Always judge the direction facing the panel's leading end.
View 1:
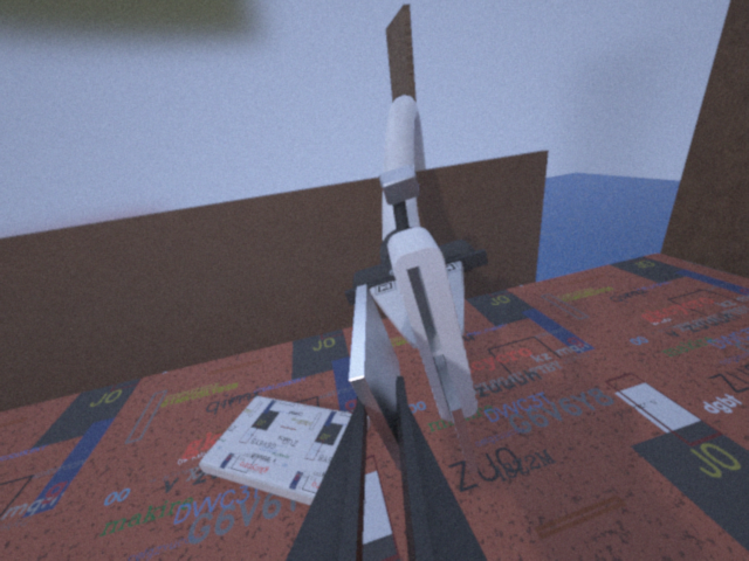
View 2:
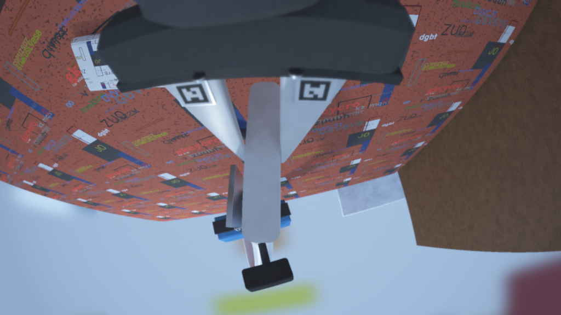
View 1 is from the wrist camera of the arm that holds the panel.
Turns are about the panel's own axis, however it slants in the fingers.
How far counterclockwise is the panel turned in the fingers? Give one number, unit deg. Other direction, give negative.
-18.1
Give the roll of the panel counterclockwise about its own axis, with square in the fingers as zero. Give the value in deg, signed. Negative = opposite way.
-18.1
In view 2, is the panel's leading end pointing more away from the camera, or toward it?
toward
